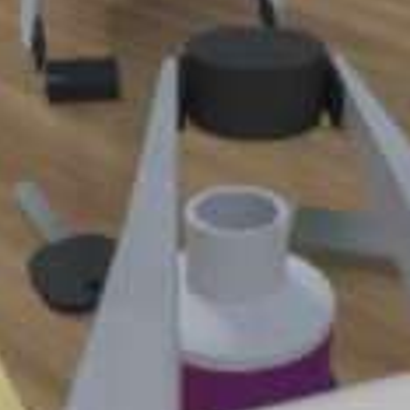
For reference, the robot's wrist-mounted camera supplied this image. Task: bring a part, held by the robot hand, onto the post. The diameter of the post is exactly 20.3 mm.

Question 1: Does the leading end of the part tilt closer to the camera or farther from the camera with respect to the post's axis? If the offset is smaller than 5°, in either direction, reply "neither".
neither

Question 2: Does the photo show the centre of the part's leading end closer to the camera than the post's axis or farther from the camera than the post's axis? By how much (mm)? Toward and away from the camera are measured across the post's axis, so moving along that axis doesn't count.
closer, 5.4 mm

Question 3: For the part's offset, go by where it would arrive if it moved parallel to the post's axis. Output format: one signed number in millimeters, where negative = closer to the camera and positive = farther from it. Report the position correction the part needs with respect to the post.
5.4

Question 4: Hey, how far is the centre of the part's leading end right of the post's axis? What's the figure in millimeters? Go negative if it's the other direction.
2.7

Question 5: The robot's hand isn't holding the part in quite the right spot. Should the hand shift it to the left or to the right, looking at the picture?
It should shift it to the left.
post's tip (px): (237, 209)
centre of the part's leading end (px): (254, 114)
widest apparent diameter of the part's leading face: 137 px
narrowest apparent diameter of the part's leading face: 52 px
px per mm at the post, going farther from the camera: 2.4
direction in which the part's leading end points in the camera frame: [0.02, 0.95, 0.30]
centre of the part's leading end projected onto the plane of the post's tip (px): (250, 223)
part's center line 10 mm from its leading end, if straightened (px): (255, 61)
